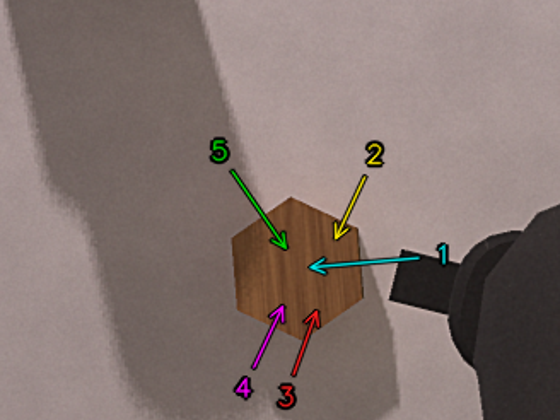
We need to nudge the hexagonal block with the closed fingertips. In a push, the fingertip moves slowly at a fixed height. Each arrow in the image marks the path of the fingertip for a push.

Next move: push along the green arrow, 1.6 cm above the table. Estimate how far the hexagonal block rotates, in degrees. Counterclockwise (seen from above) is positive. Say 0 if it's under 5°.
0
